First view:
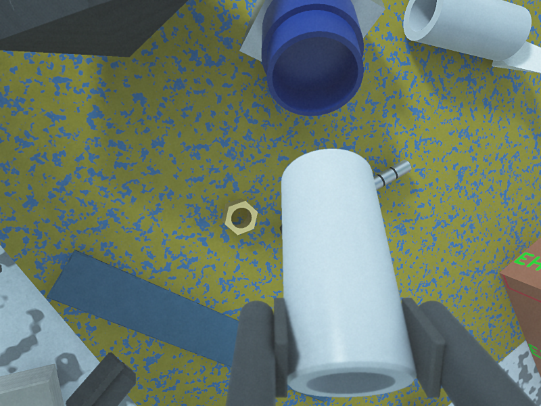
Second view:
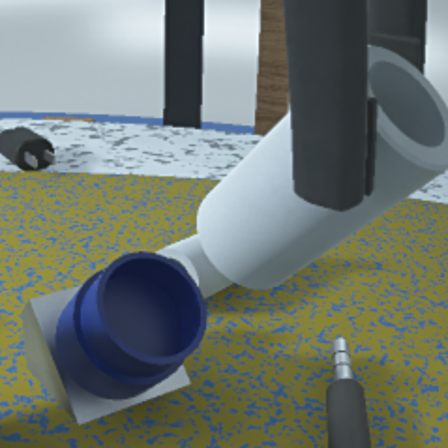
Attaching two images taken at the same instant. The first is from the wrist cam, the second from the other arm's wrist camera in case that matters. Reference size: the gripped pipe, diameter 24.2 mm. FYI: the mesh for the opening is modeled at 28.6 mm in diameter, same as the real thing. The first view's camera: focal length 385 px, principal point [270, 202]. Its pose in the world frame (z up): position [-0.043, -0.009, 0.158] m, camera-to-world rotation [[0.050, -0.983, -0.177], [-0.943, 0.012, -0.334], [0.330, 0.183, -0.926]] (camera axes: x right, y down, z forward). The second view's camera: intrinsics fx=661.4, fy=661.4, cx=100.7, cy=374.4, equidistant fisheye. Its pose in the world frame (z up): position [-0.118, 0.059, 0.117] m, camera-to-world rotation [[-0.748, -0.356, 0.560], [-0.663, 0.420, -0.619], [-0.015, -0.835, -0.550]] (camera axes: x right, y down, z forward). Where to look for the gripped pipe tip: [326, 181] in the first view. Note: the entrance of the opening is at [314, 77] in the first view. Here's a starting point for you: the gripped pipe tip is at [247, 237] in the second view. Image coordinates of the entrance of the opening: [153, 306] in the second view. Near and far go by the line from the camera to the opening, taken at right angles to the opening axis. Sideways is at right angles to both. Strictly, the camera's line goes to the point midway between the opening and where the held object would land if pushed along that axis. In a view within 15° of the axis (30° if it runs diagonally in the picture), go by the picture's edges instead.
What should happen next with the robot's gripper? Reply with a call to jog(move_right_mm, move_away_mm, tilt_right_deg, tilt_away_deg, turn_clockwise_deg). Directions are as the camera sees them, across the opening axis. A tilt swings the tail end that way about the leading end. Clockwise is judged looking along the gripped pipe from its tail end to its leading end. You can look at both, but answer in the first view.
jog(0.3, -2.0, 0, 0, 0)
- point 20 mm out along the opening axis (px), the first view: [319, 116]
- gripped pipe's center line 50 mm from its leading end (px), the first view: [350, 382]
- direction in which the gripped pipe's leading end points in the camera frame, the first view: [0.00, -0.79, 0.62]
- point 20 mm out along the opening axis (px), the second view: [187, 276]
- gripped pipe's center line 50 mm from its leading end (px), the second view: [407, 103]
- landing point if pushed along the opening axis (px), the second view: [159, 311]
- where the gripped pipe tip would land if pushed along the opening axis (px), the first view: [314, 83]
